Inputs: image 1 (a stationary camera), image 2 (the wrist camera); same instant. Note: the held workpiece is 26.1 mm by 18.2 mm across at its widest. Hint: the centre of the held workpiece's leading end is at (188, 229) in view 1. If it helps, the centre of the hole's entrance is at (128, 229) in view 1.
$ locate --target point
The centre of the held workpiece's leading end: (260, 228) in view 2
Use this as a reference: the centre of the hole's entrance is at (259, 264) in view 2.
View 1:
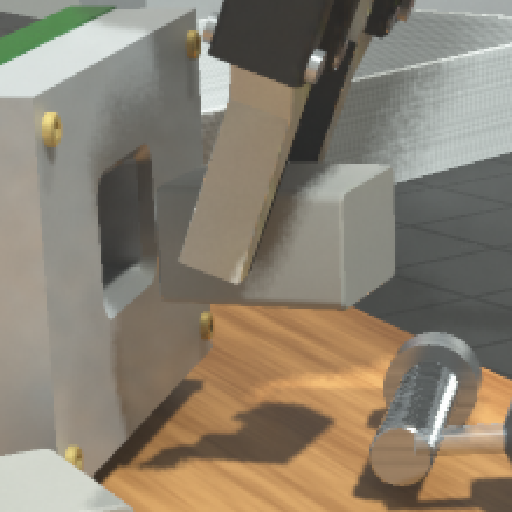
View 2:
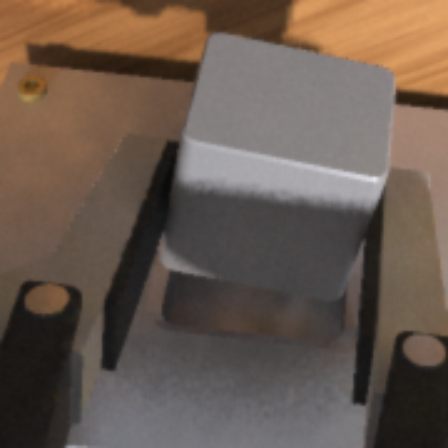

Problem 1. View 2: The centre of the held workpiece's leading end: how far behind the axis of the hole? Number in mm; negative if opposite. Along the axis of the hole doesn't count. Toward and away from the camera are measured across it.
0.0

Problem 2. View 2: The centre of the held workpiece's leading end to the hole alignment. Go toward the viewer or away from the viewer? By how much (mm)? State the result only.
0.0 mm

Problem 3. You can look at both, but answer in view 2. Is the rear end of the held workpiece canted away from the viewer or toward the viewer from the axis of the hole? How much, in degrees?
1 degree toward

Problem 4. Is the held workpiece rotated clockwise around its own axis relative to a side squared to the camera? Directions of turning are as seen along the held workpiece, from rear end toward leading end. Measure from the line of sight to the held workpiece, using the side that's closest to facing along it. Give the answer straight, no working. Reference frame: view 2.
no

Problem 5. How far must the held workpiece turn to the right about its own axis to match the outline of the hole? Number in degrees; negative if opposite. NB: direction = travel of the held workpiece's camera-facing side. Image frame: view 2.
1
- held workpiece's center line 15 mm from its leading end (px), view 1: (278, 232)
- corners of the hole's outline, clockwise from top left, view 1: (100, 186), (147, 153), (154, 268), (107, 309)
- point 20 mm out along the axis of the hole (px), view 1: (251, 230)
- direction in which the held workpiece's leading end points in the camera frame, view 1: [-0.93, -0.08, 0.36]
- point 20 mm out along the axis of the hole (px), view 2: (263, 187)
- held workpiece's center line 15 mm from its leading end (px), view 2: (276, 168)
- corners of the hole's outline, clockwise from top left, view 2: (183, 199), (353, 218), (343, 336), (157, 315)
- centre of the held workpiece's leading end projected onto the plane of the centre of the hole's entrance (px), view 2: (258, 264)
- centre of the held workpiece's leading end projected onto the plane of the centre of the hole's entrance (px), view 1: (128, 229)
